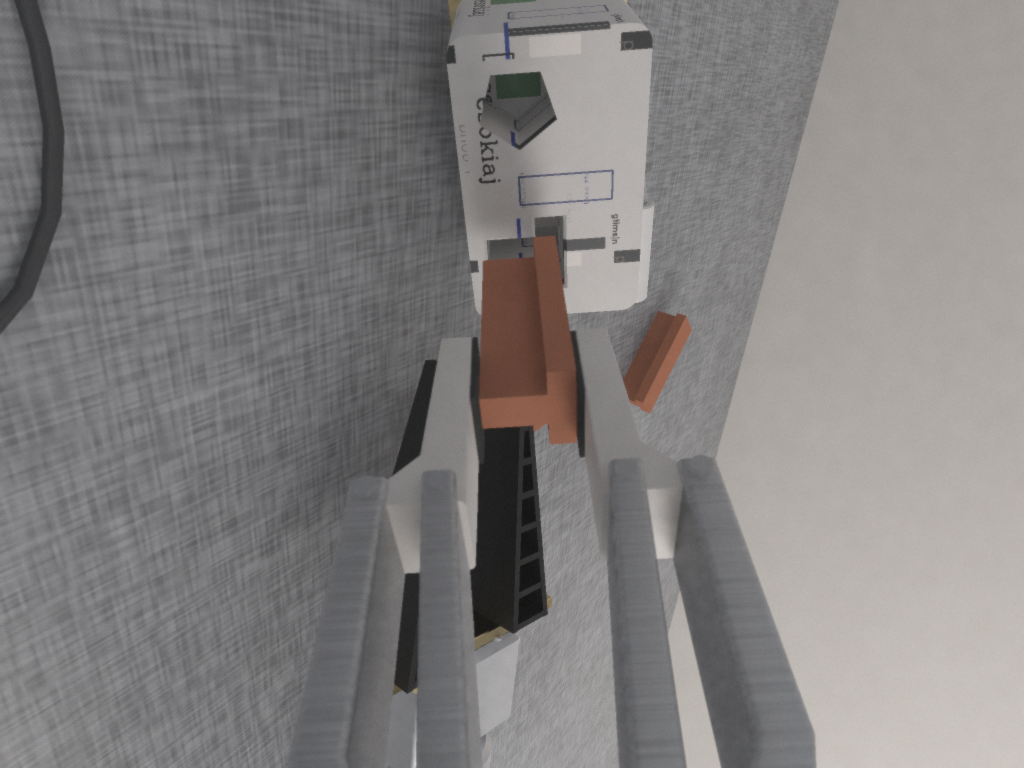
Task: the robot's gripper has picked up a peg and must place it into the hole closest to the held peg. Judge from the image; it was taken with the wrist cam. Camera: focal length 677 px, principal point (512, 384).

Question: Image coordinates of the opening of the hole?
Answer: (525, 255)

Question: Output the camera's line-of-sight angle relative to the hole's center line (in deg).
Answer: 28°

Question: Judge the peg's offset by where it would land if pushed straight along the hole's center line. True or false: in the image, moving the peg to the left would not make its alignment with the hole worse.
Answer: False

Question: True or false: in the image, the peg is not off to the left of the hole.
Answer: False

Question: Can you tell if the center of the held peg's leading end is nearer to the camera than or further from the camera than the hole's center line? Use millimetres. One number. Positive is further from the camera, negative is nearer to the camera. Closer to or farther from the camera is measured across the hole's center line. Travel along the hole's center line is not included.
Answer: -1.2

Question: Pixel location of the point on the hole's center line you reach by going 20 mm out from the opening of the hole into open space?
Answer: (528, 283)

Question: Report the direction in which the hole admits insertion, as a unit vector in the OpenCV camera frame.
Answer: [-0.02, -0.63, 0.78]

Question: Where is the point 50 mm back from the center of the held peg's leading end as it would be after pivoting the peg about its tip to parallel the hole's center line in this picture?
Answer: (525, 358)

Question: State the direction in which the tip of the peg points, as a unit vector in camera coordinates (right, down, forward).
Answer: [-0.02, -0.63, 0.78]

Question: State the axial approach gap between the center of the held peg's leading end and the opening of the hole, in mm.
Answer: 13.4 mm

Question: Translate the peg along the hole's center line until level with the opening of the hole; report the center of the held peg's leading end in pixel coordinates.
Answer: (518, 252)

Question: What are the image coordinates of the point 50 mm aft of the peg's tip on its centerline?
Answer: (525, 358)

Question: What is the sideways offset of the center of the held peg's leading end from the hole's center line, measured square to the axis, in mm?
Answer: 2.7 mm
